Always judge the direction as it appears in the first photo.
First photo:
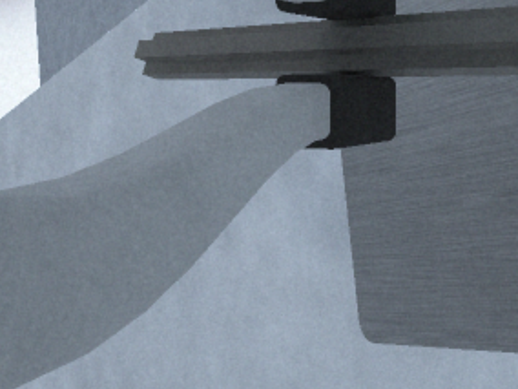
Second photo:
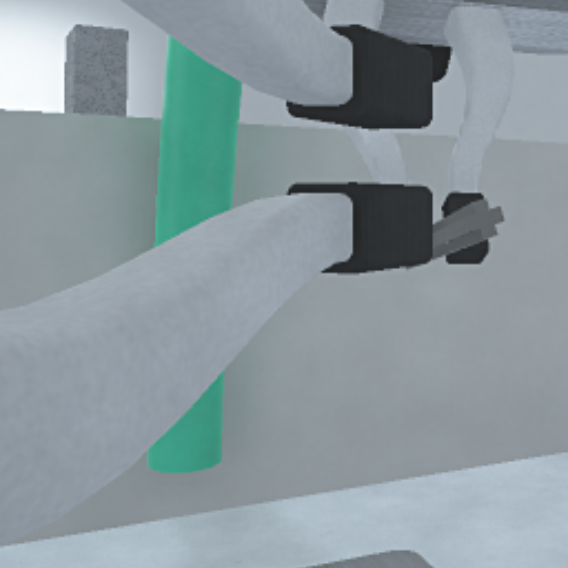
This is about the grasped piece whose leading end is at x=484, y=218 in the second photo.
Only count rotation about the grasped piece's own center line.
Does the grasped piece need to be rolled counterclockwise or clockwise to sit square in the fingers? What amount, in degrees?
17° counterclockwise
